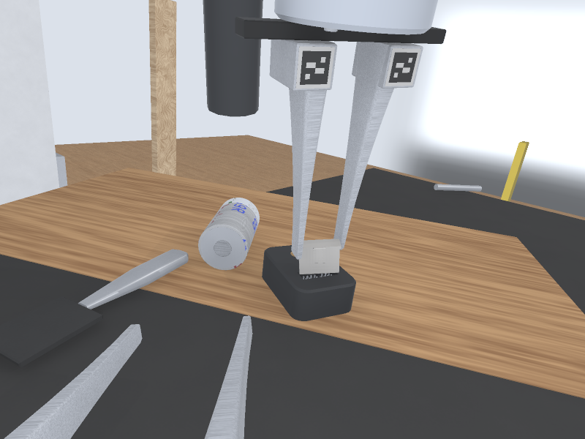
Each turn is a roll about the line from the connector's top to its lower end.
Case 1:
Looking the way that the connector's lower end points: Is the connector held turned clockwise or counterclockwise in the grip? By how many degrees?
23° clockwise

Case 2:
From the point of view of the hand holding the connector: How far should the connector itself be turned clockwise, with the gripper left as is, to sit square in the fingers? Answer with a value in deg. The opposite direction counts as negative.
-23
